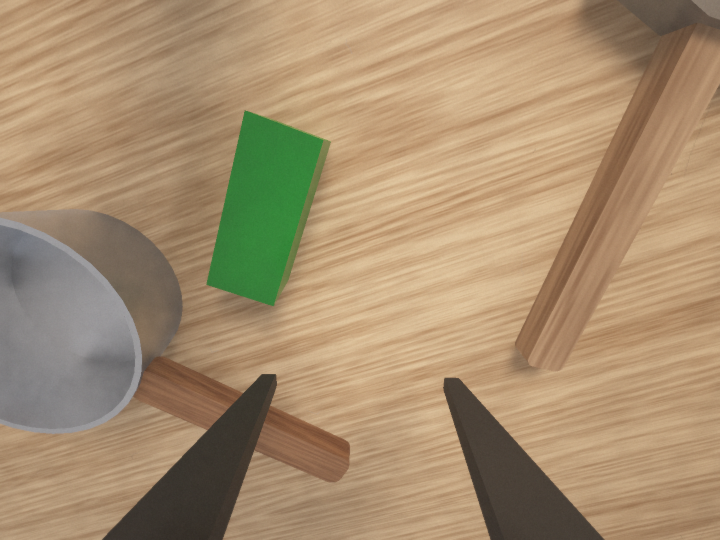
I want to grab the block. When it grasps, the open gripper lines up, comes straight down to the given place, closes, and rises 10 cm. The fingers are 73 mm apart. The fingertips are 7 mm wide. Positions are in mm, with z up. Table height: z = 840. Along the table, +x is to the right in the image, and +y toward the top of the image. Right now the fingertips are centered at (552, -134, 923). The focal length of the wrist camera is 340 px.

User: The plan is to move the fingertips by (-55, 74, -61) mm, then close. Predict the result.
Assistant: It's held firmly, and lifts cleanly.
